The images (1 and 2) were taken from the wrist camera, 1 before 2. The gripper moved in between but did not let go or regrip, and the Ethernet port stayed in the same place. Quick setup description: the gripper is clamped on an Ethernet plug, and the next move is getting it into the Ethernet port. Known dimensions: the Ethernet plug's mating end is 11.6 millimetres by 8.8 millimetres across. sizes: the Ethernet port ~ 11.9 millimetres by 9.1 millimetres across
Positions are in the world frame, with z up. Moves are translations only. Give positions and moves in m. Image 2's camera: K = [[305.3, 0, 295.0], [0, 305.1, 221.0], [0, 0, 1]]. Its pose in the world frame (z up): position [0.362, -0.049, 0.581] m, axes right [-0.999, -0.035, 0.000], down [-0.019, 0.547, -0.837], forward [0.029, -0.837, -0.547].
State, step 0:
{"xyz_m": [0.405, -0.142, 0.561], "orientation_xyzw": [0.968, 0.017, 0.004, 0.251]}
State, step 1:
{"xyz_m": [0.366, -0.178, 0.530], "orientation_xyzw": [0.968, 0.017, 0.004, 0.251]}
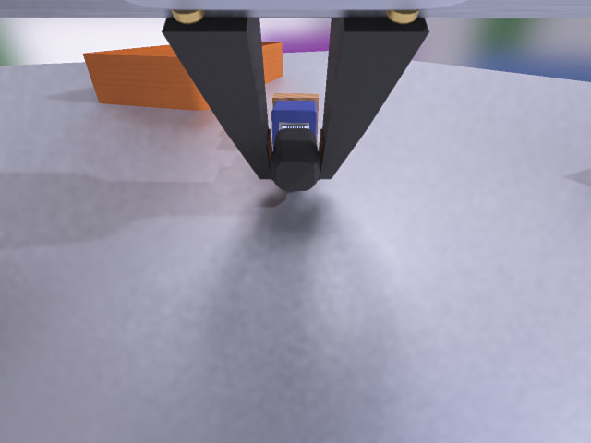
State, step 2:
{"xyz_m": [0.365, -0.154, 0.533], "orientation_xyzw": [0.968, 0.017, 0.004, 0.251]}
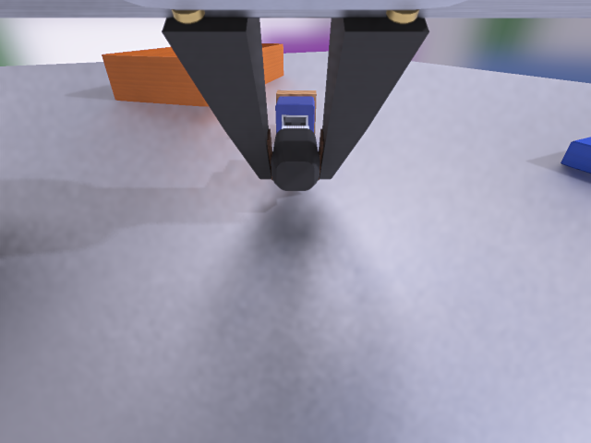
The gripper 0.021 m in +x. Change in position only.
[0.021, 0.000, 0.000]
